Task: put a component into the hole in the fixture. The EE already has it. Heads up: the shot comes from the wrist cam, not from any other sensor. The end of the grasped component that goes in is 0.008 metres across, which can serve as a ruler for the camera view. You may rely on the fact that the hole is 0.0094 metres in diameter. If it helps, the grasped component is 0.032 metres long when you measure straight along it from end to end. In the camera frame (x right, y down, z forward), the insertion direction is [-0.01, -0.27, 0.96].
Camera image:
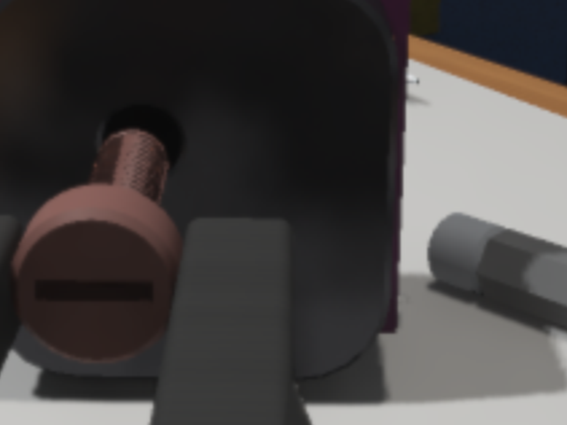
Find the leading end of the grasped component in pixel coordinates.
(133, 162)
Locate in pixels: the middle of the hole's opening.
(141, 144)
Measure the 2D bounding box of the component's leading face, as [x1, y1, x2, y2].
[98, 129, 167, 194]
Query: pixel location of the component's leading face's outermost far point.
(123, 193)
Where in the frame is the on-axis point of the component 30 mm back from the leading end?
(96, 282)
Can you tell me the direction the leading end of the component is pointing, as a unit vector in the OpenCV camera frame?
[-0.01, -0.29, 0.96]
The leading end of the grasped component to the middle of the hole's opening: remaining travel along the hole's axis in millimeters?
8.5 mm
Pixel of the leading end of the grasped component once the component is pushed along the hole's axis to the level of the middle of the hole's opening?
(141, 137)
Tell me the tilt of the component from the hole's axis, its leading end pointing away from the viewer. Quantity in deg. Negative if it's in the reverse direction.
-1
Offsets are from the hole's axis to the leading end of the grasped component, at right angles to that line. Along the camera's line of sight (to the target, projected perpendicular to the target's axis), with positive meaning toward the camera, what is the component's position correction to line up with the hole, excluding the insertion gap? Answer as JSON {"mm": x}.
{"mm": -0.8}
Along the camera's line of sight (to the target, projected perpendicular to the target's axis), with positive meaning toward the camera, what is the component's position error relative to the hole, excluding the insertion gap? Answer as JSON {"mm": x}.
{"mm": 0.8}
